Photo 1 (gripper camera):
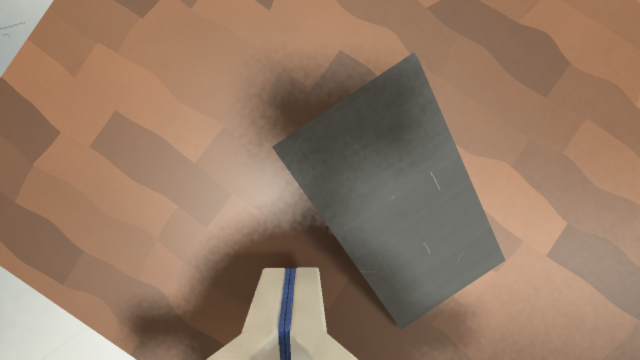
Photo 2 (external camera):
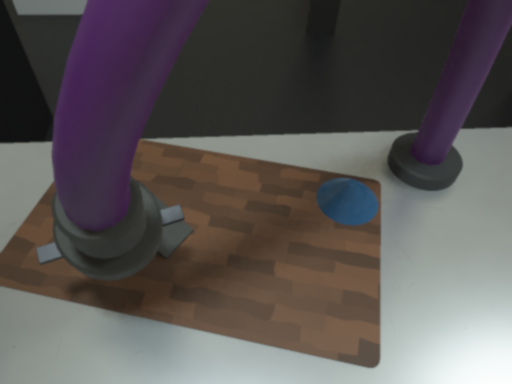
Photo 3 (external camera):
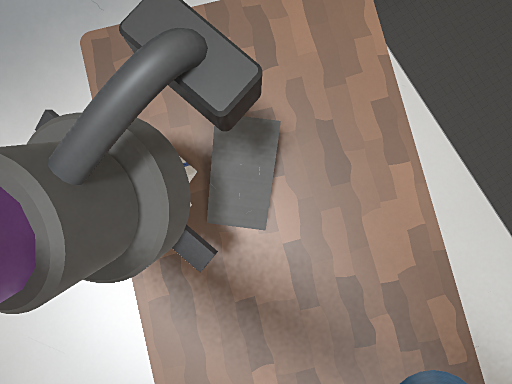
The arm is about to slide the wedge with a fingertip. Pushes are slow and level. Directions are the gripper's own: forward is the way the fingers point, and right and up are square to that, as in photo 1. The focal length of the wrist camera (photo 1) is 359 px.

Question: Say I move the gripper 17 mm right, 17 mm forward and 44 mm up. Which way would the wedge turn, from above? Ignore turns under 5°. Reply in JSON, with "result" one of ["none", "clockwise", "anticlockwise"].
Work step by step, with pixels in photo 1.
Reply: The push goes from [291, 283] to [339, 143].
In photo 1, it goes mostly up.
The center of mass is at [383, 183].
The push's line passes left of the center of mass.
Pushing up, left of the center of mass, turns it clockwise.
Answer: {"result": "clockwise"}
